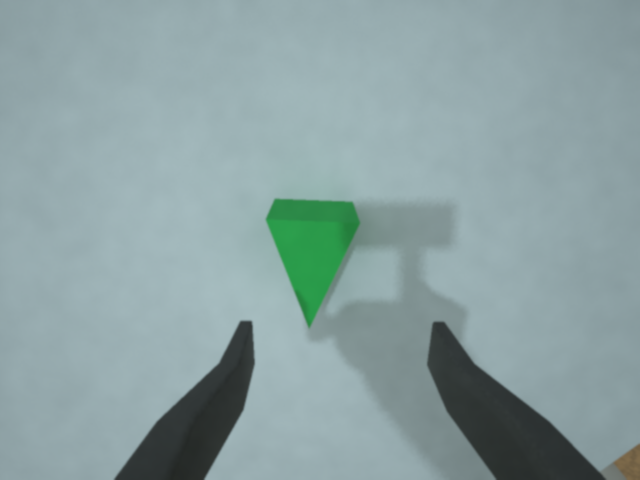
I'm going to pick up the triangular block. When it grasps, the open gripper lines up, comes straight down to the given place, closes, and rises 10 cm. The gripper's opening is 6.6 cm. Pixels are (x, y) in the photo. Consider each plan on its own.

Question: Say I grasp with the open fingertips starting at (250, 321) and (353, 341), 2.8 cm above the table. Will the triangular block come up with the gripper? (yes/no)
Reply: no

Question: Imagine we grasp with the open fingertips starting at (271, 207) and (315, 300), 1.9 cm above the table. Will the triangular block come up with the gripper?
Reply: No.

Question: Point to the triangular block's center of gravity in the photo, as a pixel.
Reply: (312, 245)

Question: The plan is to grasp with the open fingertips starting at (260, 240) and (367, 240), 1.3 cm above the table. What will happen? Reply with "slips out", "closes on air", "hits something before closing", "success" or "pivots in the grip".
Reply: success

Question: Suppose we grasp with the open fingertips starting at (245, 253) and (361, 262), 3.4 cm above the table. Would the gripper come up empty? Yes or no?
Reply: No

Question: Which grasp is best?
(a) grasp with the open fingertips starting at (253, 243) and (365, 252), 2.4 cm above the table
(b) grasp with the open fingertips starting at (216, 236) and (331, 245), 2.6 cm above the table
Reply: (a)
